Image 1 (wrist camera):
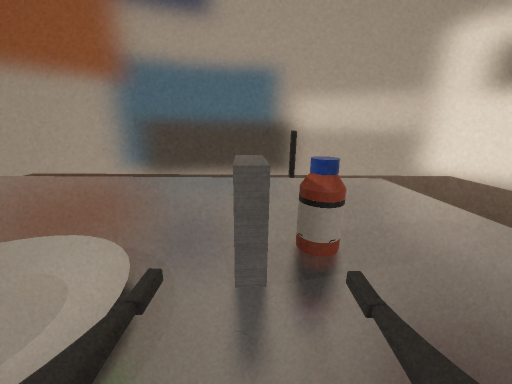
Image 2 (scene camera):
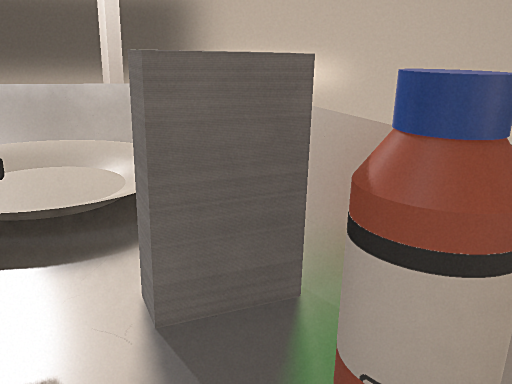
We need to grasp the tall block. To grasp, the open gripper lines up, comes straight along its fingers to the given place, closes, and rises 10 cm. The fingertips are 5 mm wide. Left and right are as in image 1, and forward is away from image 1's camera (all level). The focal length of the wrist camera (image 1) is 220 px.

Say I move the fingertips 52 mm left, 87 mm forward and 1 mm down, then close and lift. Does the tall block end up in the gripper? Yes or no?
No

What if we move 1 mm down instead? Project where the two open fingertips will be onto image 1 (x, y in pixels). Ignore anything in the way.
(163, 275) and (345, 278)

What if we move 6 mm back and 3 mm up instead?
(157, 277) and (351, 279)

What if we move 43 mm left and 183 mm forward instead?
(187, 185) and (259, 186)
